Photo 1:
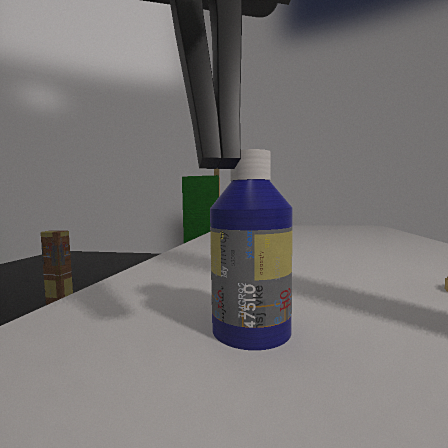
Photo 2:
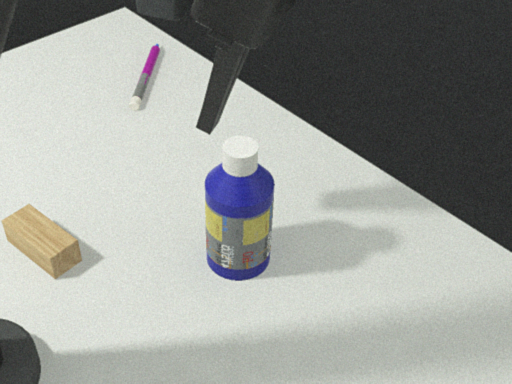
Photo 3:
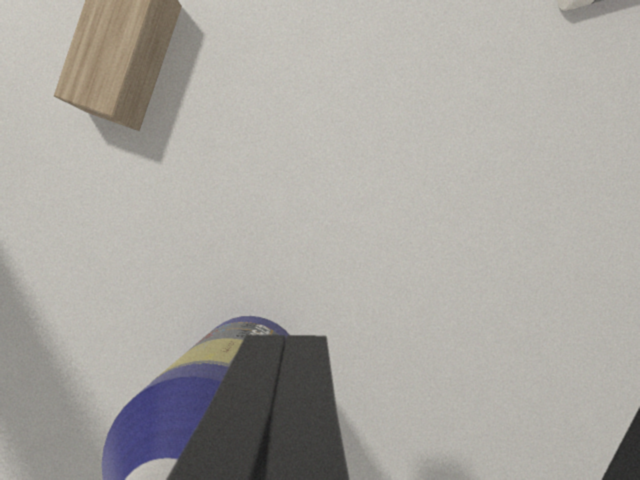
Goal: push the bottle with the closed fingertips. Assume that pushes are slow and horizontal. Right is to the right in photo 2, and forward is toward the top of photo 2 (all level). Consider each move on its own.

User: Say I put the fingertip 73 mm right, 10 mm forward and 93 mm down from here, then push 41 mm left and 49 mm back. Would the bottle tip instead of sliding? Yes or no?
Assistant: No

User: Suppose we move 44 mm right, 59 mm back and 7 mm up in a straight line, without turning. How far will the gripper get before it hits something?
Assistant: About 25 mm
